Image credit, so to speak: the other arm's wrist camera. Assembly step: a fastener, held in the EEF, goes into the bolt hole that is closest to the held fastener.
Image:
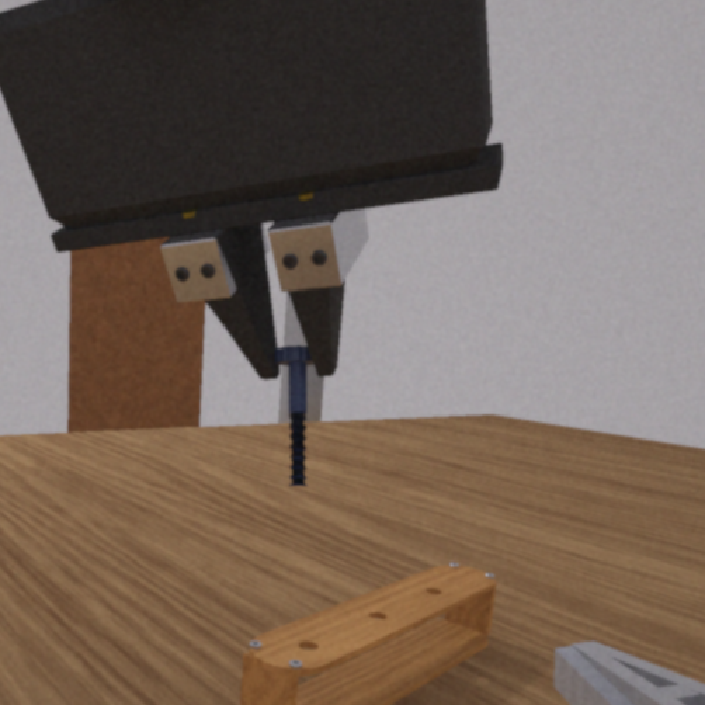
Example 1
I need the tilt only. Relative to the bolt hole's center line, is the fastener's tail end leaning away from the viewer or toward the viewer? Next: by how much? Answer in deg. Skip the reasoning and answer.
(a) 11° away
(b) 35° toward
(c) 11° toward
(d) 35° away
a
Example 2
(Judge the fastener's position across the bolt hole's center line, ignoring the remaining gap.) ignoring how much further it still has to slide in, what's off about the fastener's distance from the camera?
it's too close
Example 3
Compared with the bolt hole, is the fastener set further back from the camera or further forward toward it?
Further forward
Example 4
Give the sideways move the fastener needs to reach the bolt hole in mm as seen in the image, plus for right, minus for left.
+7.3 mm
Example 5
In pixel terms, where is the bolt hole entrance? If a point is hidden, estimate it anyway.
[308, 645]
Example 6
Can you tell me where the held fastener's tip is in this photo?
[298, 485]
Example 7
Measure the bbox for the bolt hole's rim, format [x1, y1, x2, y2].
[298, 641, 318, 650]
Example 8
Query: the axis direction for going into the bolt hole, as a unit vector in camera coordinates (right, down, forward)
[-0.06, 0.98, 0.17]
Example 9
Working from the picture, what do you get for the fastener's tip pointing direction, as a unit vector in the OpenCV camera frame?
[0.00, 1.00, -0.02]
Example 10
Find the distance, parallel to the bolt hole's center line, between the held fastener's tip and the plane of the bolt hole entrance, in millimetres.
56.9 mm
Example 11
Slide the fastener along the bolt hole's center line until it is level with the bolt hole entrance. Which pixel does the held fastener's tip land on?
[286, 653]
